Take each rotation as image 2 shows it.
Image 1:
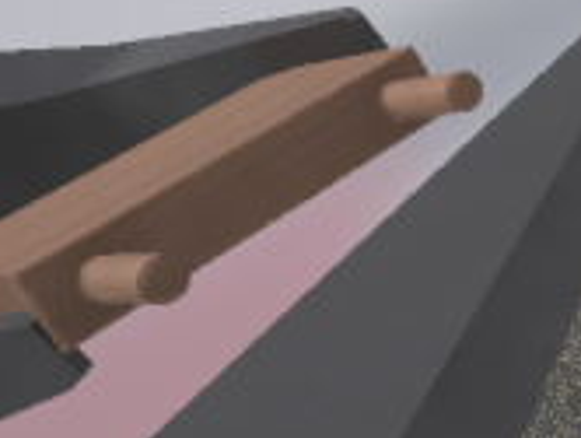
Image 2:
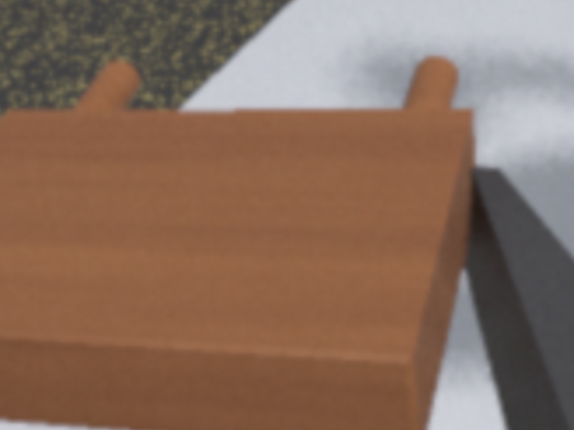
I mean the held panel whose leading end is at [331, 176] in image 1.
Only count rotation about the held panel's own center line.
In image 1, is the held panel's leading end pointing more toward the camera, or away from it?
toward
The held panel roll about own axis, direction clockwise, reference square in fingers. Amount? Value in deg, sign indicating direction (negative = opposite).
-10
